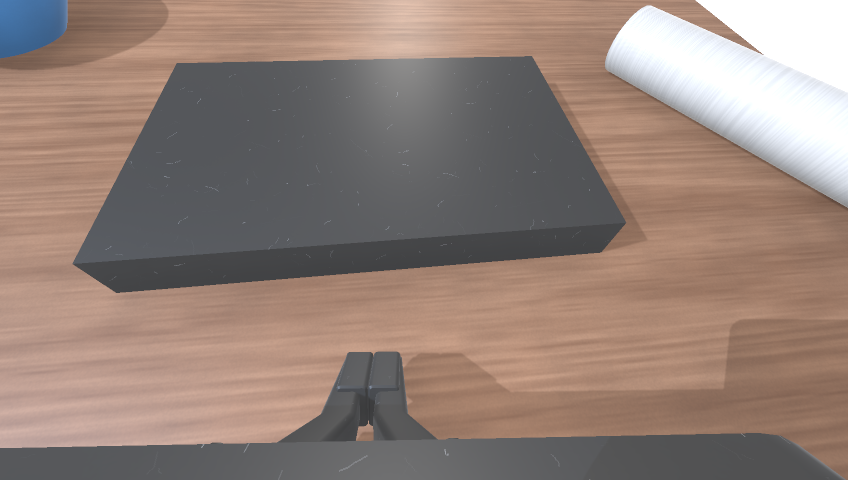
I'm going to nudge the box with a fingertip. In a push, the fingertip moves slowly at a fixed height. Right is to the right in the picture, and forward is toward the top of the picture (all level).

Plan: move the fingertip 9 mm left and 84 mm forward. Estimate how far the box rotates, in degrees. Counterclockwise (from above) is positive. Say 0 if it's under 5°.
0

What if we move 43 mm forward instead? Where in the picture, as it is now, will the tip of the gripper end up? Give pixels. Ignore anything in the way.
[383, 254]

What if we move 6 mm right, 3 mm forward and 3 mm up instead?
[394, 357]

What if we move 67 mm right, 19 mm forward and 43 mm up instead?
[639, 246]
